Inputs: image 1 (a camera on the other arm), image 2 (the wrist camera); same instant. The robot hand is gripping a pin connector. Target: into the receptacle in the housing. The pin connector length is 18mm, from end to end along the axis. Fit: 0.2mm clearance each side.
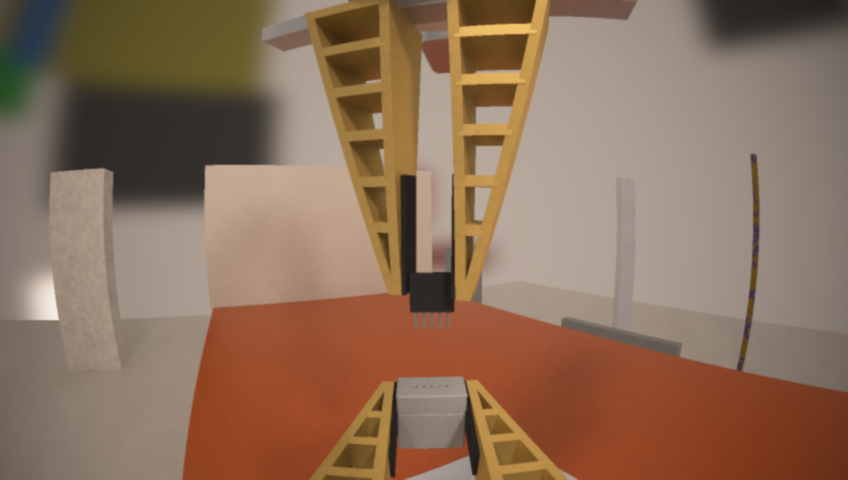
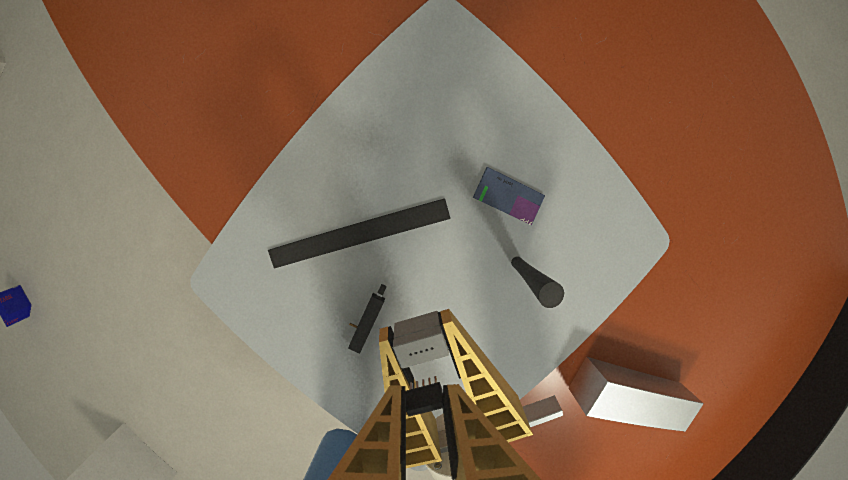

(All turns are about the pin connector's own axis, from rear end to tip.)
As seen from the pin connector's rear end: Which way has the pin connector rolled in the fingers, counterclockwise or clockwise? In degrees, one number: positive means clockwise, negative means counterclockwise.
-18

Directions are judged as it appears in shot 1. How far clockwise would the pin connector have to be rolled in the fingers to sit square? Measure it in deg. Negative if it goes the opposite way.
18
